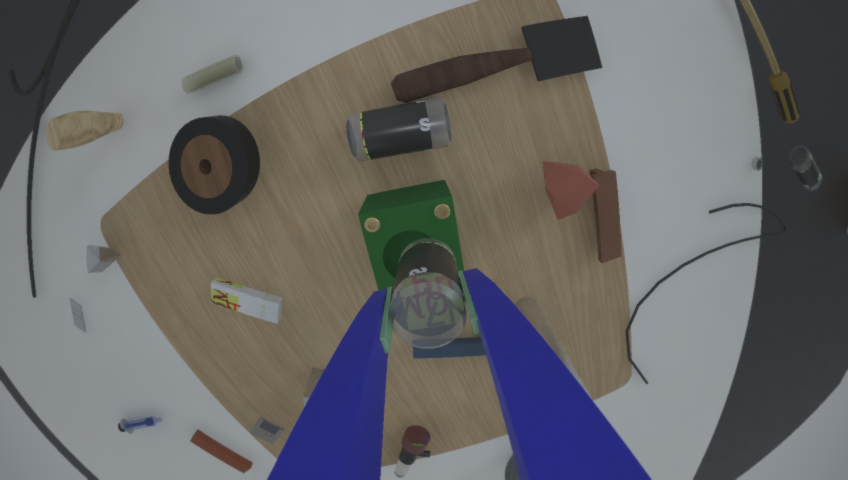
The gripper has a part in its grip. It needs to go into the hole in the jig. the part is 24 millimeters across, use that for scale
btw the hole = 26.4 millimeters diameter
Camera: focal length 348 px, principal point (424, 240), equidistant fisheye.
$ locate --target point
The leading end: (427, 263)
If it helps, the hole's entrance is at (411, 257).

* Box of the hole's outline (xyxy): [382, 230, 440, 282]
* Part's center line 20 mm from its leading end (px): (427, 283)
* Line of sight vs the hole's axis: 25°
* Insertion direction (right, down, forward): [-0.04, -0.37, 0.93]
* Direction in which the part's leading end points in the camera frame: [0.01, -0.30, 0.95]
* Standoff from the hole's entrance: 11.7 mm
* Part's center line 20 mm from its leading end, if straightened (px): (429, 286)
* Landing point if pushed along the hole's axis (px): (426, 252)
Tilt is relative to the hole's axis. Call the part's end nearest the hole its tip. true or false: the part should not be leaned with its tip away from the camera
true
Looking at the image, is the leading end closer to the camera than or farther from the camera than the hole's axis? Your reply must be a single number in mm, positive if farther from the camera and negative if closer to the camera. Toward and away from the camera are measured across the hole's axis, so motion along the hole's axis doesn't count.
-2.1
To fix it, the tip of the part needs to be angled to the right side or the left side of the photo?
It needs to be angled to the left side.
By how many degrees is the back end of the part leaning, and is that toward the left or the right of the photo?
2°, toward the left.
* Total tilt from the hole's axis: 5°
